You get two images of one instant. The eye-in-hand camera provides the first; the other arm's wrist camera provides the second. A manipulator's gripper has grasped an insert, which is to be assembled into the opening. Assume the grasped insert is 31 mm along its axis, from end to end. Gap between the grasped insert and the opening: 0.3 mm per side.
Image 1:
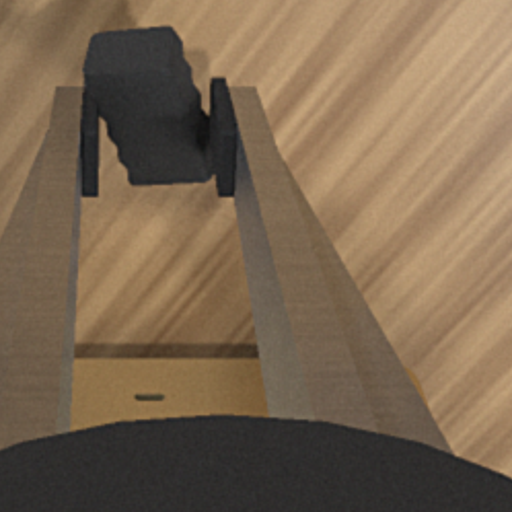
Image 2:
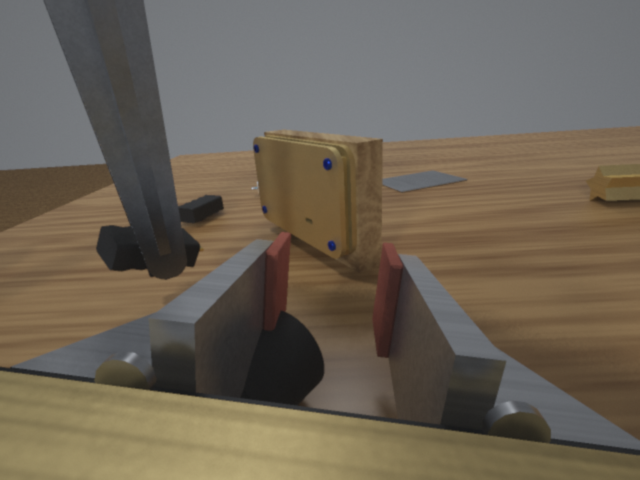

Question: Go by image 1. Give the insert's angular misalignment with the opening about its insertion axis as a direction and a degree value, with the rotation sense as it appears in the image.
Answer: clockwise 13 deg
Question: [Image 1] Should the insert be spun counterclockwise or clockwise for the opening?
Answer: Counterclockwise
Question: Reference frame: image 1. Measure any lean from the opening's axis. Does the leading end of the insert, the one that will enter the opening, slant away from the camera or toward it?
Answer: away
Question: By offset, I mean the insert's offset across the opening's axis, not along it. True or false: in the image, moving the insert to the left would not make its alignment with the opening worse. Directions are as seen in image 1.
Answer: True
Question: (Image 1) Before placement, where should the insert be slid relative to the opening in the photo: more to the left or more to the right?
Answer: It should be slid more to the left.
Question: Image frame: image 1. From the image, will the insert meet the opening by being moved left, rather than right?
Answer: Yes
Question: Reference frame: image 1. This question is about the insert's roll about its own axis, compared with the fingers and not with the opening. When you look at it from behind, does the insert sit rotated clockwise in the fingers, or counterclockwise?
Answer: clockwise
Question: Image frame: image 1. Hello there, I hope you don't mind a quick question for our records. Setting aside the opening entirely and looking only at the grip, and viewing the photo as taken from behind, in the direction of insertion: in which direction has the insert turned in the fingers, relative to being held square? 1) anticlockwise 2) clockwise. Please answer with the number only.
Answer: 2
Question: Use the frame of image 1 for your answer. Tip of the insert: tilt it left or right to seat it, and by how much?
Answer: Left by 15°
